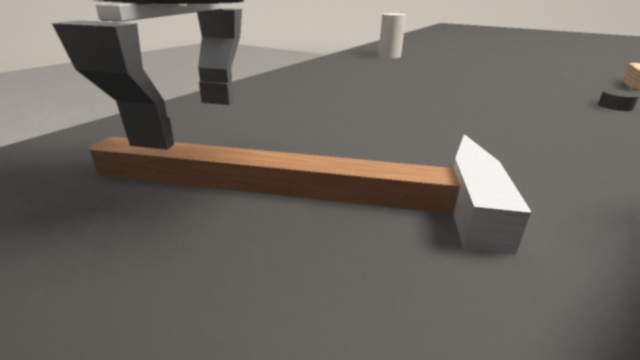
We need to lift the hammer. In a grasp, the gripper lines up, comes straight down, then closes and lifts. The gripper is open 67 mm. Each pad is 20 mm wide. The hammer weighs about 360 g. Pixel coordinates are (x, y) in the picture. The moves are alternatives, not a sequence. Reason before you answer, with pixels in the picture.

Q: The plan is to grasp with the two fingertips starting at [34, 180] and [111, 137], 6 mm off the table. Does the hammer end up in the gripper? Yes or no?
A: Way in: clear.
Between the pads: nothing. They close 9 mm to the side of it.
Answer: No

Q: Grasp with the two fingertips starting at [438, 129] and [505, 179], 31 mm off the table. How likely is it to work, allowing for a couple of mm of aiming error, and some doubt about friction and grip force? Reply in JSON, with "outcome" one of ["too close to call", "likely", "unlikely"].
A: Way in: clear.
Between the pads: nothing. They close 7 mm short of it.
Answer: {"outcome": "unlikely"}
